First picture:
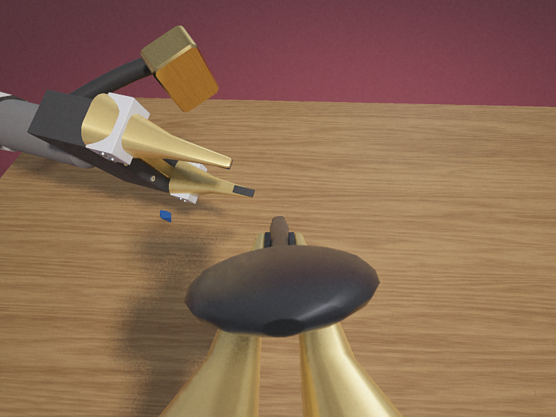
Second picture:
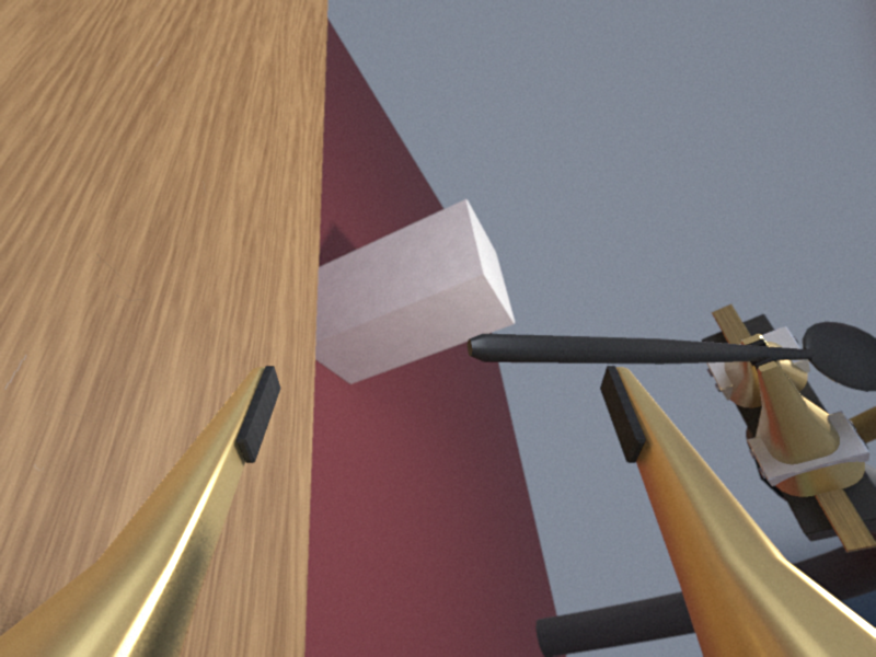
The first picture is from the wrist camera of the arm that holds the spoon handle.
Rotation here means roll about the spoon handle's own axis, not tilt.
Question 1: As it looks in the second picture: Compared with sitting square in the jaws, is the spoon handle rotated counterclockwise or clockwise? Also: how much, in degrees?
Clockwise, 6 degrees

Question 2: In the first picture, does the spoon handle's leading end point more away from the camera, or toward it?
Away

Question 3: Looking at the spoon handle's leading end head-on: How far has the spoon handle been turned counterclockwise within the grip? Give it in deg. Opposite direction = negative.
-6

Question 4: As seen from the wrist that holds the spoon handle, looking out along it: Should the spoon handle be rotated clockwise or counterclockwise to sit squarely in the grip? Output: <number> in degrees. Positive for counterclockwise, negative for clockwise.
-6
